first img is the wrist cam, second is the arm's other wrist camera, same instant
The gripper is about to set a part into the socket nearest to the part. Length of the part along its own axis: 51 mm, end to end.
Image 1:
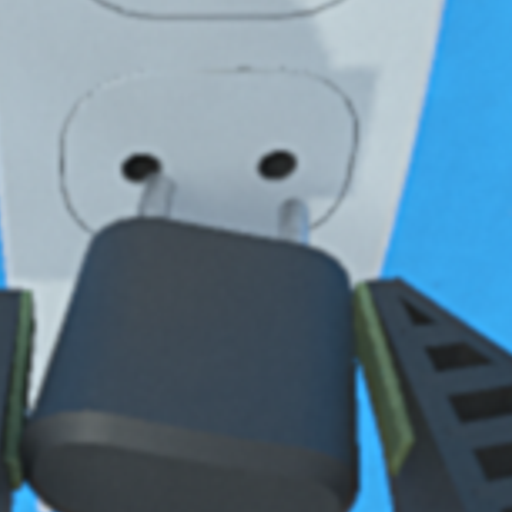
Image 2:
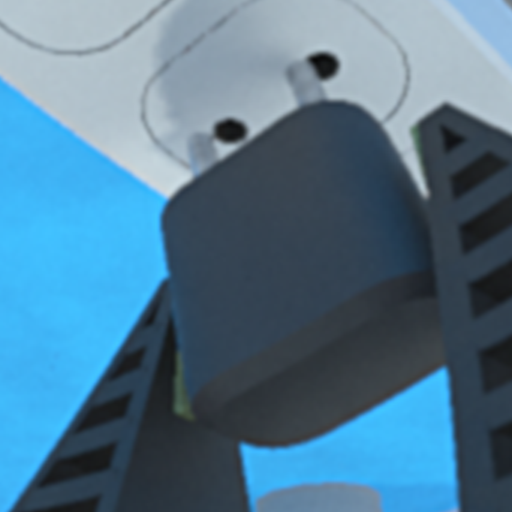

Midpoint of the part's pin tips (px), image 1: (227, 196)
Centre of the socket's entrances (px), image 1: (210, 167)
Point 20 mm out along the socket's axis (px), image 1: (225, 271)
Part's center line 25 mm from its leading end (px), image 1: (211, 321)
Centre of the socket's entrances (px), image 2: (274, 100)
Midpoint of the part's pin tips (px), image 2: (248, 106)
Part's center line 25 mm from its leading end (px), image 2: (287, 219)
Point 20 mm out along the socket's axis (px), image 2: (279, 194)
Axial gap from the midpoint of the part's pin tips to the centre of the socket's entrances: 2 mm
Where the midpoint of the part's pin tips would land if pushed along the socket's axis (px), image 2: (248, 96)
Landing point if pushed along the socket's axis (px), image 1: (225, 185)
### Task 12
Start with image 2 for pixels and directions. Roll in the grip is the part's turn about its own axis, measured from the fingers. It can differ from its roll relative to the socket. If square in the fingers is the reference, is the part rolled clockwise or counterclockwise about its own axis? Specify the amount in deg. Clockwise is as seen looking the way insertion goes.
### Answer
8° clockwise
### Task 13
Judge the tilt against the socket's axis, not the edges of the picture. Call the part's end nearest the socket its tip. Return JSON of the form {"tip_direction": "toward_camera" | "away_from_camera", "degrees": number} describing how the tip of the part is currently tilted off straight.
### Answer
{"tip_direction": "away_from_camera", "degrees": 4}
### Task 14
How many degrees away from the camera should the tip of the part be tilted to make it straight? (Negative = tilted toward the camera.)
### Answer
-4°
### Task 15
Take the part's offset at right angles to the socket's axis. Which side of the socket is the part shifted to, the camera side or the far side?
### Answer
The camera side, 1 mm.
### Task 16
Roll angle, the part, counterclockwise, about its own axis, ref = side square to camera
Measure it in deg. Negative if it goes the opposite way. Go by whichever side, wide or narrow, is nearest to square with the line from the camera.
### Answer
22
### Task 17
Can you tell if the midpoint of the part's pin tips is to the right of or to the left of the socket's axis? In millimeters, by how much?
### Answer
4 mm left
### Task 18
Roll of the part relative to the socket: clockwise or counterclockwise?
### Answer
Clockwise
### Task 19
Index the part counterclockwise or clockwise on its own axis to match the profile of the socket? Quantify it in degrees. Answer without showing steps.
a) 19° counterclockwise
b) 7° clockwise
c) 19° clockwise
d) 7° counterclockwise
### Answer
d
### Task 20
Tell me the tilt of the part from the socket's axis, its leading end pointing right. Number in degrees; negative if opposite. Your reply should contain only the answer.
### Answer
-11
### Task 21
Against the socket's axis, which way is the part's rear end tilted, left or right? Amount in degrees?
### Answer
11° right
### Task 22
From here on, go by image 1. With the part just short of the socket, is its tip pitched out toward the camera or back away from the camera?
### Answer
Back away from the camera
